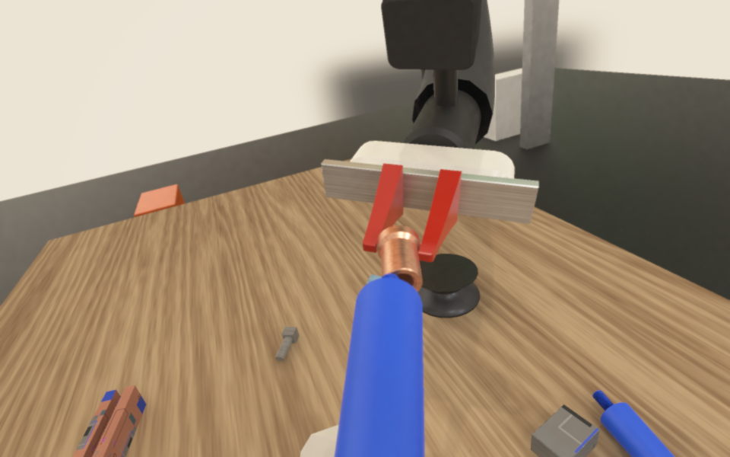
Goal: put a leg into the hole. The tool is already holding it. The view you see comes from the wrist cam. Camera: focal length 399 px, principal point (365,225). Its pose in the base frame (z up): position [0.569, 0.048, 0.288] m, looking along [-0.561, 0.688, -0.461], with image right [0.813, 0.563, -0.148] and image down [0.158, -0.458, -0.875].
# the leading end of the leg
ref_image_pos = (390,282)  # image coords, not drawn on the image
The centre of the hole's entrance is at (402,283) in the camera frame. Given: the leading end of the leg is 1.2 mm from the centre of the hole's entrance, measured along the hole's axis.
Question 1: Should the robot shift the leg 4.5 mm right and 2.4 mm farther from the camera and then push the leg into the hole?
No. Tilt the leg's tail end 3 degrees right and 17 degrees farther from the camera, pivoting on its tip. Then make that move, and push it straight in.
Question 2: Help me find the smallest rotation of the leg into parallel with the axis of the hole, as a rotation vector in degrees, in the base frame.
[14, 9, 2]
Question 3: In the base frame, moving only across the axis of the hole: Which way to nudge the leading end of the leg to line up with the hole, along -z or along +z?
-z
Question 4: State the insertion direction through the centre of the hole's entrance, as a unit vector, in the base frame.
[-0.54, 0.83, 0.15]
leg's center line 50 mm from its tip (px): (384,375)
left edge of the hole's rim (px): (390,284)
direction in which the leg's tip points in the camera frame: [0.09, -0.34, 0.93]
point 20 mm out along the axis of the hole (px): (406,326)
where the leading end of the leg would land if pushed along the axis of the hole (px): (390,280)
